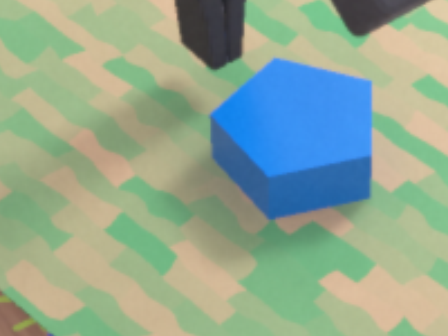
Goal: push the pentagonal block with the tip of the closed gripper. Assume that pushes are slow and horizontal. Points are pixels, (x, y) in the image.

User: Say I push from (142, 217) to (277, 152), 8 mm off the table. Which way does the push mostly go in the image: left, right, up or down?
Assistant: right

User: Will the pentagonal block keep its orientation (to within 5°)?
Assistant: Yes.
